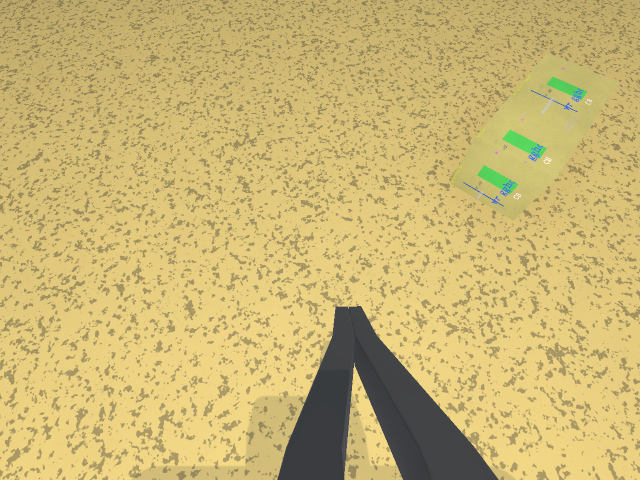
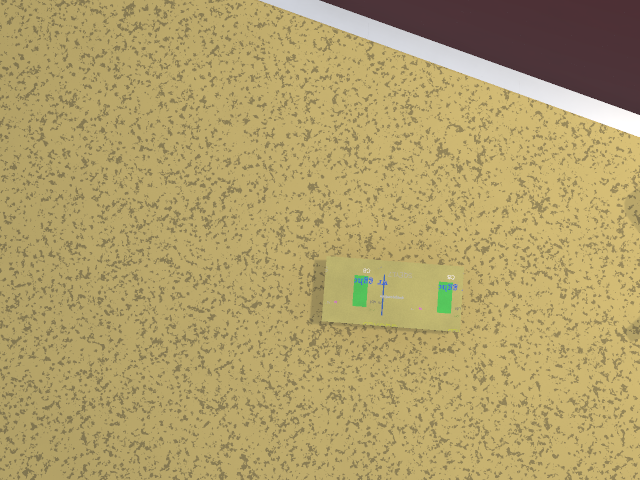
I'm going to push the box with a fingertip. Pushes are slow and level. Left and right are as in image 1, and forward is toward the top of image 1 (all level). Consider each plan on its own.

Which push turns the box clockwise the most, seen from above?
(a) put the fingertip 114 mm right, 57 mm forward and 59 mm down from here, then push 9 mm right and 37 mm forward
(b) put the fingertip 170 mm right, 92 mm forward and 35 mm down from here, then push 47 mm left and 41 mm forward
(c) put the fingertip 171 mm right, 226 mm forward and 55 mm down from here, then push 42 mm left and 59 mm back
(b)
